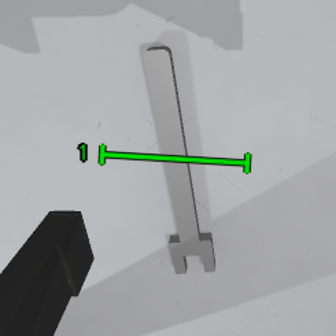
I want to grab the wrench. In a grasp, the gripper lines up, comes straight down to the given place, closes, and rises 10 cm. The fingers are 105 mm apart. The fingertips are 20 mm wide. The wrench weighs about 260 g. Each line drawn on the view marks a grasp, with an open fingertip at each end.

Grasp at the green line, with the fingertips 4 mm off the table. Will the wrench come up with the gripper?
Yes.
